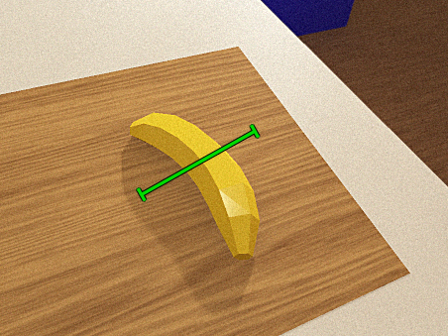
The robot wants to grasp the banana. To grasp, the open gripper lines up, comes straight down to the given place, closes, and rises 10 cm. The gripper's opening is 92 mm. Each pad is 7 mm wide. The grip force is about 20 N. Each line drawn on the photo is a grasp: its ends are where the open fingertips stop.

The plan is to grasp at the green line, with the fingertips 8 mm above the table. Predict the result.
It's held firmly, and lifts cleanly.
